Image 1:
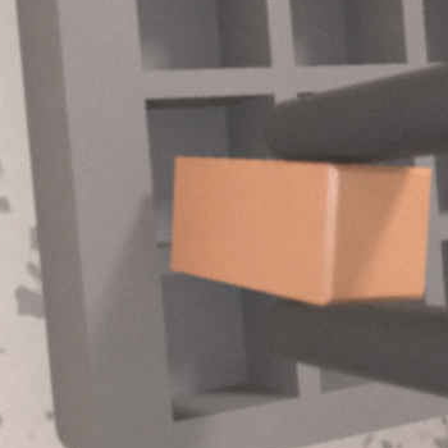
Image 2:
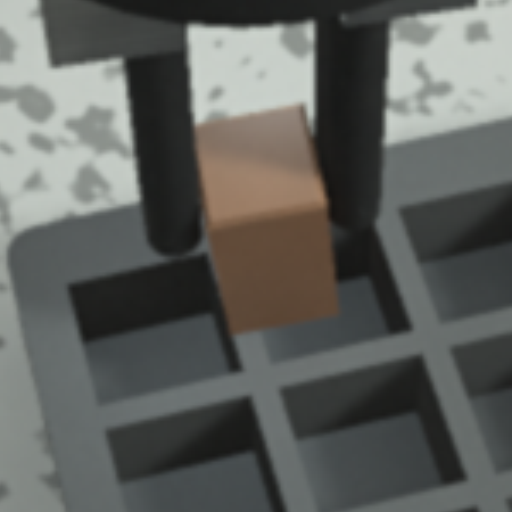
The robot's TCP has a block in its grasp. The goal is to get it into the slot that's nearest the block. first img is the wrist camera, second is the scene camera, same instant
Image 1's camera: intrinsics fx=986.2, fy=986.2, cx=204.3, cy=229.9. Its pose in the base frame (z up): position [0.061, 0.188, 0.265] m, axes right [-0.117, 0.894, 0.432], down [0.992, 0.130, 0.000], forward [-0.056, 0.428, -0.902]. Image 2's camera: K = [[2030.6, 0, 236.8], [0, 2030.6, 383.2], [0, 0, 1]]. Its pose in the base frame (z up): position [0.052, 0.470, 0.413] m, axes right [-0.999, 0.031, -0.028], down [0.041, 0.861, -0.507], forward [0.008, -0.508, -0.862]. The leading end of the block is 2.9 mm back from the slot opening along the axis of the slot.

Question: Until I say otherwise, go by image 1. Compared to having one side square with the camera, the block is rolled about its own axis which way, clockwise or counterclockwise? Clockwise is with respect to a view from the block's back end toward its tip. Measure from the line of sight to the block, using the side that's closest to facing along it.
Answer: Counterclockwise

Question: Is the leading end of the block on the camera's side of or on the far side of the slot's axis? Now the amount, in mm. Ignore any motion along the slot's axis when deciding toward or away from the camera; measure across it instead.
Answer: Camera's side, 2.3 mm

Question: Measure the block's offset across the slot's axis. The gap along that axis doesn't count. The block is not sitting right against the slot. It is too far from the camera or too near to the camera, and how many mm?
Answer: Too near to the camera, by 2.3 mm.

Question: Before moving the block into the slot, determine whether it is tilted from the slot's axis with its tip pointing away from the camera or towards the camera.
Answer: Towards

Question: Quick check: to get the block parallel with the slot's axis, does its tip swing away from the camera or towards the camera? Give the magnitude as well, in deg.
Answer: Away, 7°

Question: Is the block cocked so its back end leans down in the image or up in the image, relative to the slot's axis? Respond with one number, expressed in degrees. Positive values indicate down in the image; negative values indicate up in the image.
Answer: +6

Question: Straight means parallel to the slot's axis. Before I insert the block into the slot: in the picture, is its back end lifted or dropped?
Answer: Dropped

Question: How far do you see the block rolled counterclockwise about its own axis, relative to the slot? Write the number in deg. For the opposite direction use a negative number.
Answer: -5
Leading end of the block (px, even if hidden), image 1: (217, 213)
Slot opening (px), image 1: (217, 168)
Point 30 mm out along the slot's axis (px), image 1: (302, 157)
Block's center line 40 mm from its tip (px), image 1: (366, 232)
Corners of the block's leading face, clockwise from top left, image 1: (177, 162), (259, 165), (255, 261), (173, 263)
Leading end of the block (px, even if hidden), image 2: (276, 278)
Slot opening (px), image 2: (322, 287)
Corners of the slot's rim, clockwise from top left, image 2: (233, 245), (371, 213), (413, 330), (270, 364)
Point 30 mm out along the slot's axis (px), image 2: (323, 191)
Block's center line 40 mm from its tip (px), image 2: (257, 173)
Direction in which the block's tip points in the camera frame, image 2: [0.09, 0.38, 0.92]
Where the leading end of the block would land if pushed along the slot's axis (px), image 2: (276, 287)
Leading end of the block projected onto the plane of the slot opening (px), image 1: (210, 213)

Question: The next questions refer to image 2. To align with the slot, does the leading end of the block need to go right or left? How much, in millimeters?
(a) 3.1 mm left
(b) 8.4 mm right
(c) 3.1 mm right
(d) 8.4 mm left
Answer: b

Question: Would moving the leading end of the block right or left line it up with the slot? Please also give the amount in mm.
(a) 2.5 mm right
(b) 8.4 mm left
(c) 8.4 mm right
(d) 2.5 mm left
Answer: c
